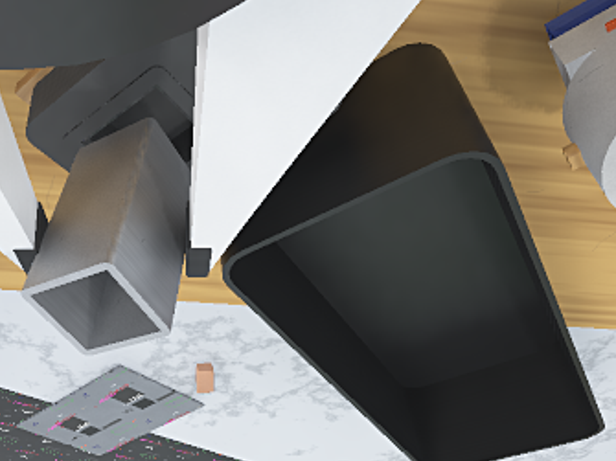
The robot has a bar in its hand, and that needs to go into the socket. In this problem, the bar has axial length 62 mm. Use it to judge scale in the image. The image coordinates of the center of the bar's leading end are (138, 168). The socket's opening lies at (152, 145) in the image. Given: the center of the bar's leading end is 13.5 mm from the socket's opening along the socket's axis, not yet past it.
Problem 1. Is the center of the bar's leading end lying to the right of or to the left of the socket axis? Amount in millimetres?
Left, 4.6 mm

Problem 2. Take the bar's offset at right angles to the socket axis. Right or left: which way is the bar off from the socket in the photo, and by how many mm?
Left, 4.6 mm

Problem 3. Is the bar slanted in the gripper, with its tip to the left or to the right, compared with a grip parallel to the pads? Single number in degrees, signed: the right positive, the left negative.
8.6

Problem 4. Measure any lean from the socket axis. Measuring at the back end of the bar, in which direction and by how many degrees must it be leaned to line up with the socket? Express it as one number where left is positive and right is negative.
-10.1°

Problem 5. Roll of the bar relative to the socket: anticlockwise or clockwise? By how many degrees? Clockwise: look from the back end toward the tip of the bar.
Clockwise, 8.8°

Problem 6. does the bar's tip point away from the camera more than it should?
yes

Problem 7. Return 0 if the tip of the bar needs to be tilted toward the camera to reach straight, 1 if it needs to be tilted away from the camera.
0

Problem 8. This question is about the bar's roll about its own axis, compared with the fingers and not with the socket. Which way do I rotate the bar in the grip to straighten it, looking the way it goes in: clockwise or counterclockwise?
clockwise

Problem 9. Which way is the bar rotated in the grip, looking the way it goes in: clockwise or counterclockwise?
counterclockwise

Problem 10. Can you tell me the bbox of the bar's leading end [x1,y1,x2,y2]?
[75, 115, 200, 214]

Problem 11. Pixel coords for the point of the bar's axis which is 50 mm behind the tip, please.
(105, 280)

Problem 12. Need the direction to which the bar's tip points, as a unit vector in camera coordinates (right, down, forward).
[0.16, -0.73, 0.66]
